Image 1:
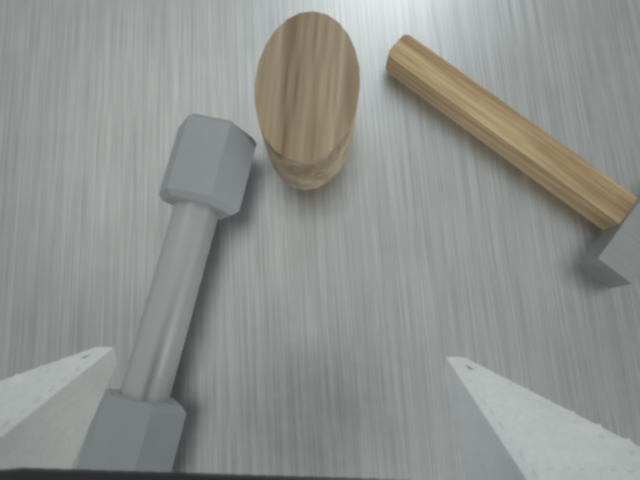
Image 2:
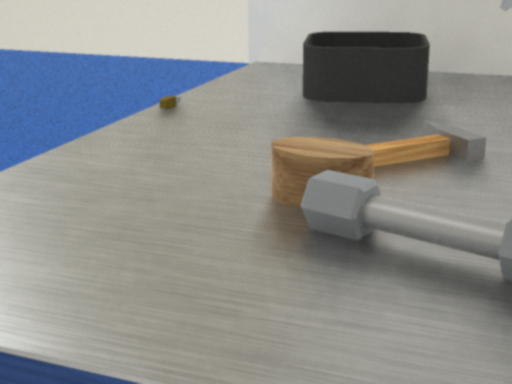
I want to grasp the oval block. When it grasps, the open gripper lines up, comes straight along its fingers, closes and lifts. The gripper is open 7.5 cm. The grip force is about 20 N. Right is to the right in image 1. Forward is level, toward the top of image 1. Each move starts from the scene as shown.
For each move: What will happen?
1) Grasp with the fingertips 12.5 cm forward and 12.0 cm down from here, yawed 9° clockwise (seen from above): It's held firmly, and lifts cleanly.
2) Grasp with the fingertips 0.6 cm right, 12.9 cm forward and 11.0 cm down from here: The fingers miss it, and close on air.
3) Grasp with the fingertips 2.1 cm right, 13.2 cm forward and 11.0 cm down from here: The fingers miss it, and close on air.
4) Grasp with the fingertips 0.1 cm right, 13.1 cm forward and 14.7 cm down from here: A finger hits the dumbbell on the way in.
